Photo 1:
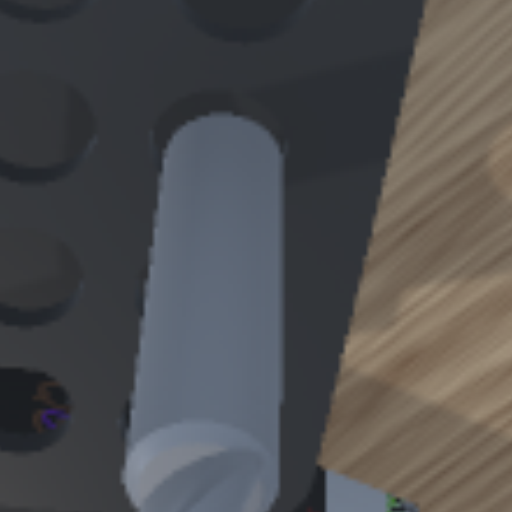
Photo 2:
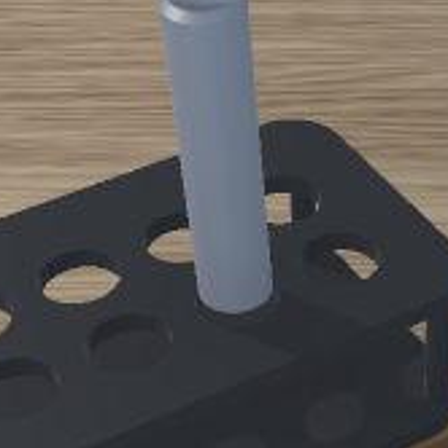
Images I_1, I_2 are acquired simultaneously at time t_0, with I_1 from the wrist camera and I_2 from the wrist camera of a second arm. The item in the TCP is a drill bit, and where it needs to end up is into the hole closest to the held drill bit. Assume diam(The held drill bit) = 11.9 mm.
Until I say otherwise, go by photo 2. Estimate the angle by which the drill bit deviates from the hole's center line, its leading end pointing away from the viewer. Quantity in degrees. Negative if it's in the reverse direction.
0
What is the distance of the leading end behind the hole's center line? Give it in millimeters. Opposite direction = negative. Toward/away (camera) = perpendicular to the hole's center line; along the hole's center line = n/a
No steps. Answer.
-0.7
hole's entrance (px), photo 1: [217, 147]
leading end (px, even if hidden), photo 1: [223, 158]
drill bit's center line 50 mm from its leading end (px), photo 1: [202, 468]
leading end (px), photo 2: [236, 293]
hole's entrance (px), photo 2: [236, 299]
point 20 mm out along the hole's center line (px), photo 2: [226, 199]
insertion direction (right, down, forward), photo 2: [0.02, 0.66, 0.75]
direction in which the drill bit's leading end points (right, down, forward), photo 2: [0.03, 0.66, 0.75]
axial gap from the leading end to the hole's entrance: 1.8 mm
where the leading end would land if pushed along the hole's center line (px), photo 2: [237, 302]
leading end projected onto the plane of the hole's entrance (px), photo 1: [223, 150]
